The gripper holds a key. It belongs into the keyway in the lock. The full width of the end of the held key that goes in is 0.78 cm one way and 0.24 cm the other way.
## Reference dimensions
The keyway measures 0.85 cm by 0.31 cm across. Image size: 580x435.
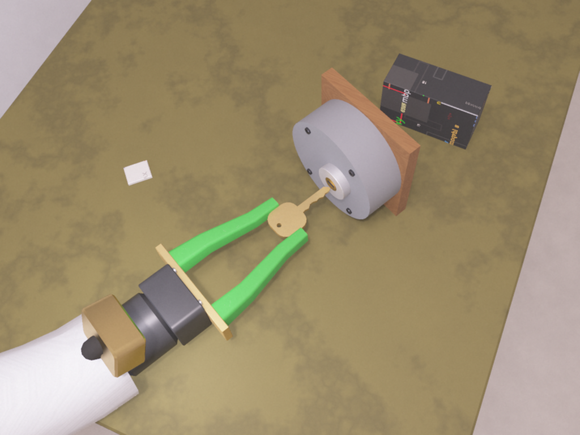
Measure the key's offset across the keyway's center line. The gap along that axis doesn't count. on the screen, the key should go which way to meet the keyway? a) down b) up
b

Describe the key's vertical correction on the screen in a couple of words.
Move it up
